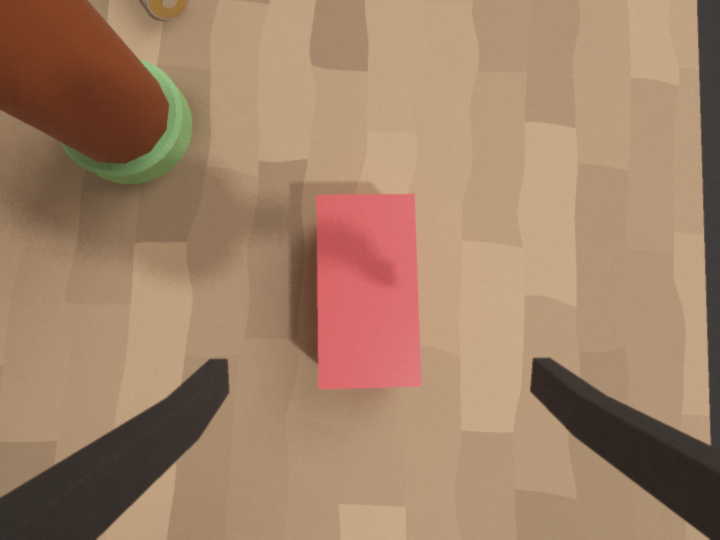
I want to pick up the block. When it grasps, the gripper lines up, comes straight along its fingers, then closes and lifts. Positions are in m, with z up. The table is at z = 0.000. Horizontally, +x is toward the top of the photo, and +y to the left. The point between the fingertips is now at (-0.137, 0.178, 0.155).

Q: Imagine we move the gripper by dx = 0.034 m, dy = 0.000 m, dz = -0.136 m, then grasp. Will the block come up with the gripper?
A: Yes
